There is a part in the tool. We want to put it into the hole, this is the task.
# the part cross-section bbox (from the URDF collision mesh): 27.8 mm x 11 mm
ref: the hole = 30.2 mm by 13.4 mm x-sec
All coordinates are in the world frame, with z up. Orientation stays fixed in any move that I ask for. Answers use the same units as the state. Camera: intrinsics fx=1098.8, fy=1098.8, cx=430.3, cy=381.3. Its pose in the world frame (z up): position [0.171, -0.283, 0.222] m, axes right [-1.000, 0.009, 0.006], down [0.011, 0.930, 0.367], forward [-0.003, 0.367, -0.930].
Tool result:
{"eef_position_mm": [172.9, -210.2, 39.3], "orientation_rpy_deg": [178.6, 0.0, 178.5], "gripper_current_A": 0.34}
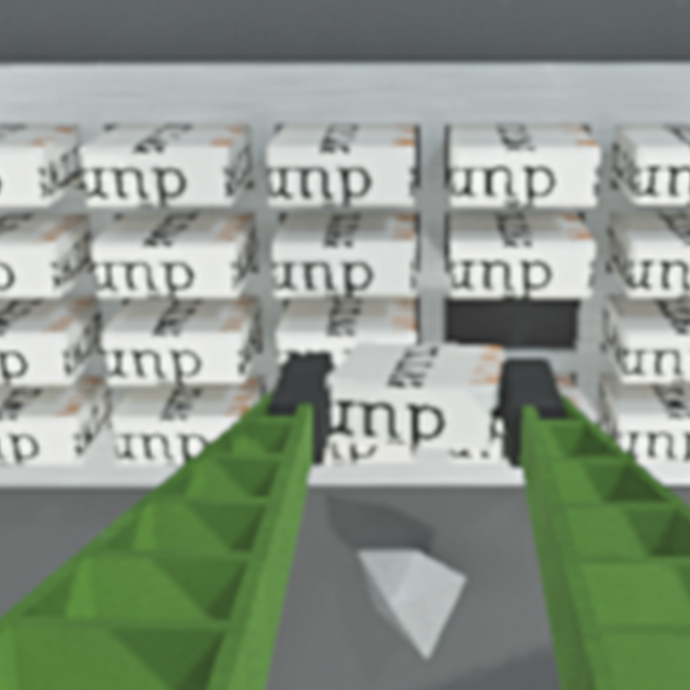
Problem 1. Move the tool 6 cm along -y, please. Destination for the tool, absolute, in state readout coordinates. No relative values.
[172.9, -270.2, 39.3]
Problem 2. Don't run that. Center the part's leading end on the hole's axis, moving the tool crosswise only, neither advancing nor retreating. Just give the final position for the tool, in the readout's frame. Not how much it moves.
[154.6, -208.0, 39.3]
